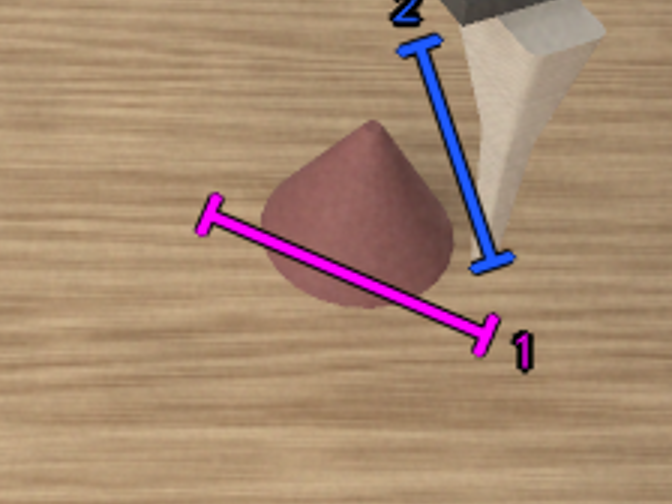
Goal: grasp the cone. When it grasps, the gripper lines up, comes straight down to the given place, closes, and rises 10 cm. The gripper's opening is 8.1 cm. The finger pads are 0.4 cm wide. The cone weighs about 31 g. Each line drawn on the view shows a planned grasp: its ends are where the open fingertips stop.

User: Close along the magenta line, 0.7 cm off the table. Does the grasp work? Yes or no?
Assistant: No
